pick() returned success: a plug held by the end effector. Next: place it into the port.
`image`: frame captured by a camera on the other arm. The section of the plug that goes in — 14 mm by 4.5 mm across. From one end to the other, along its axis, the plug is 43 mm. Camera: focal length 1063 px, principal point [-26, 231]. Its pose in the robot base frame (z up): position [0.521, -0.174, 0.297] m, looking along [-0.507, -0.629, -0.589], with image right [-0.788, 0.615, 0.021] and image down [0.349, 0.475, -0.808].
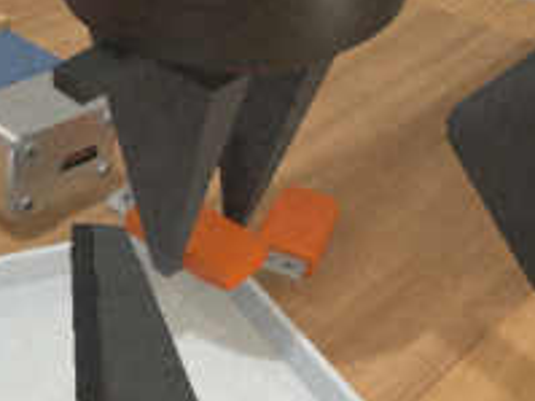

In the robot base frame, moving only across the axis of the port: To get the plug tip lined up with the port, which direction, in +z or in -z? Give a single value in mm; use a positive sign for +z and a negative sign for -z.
-0.6
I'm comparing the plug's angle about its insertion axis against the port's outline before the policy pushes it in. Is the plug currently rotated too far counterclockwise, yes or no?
Yes.
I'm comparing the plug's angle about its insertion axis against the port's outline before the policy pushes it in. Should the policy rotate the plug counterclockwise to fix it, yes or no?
No.
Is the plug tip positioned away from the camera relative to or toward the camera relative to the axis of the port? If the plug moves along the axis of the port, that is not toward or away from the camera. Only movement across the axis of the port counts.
Toward
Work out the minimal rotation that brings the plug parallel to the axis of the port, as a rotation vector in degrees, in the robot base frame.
[1, 0, -2]
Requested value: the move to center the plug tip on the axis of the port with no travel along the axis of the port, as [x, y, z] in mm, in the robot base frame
[-3.0, 0.0, -0.6]
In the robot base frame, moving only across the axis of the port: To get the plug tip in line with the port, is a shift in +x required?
No
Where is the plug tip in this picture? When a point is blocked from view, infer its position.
[123, 191]
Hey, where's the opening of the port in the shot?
[79, 157]
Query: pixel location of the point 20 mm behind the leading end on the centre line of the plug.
[178, 226]
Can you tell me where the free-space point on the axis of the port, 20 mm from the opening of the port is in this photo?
[128, 188]
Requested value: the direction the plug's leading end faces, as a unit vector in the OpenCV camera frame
[-0.64, -0.48, 0.60]
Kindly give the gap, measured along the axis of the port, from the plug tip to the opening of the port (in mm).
20.8 mm
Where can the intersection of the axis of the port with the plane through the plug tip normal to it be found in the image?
[130, 190]
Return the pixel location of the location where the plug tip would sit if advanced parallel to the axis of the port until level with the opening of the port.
[72, 159]
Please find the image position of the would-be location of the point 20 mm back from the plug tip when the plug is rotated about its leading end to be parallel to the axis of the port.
[176, 226]
